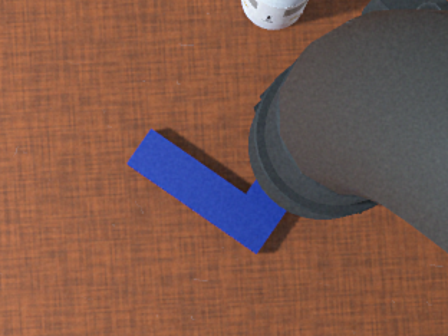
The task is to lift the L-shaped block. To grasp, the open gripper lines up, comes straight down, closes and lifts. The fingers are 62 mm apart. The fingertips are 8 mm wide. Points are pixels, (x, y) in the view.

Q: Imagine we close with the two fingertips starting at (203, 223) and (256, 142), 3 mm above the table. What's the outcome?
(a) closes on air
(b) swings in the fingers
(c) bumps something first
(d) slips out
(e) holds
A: e
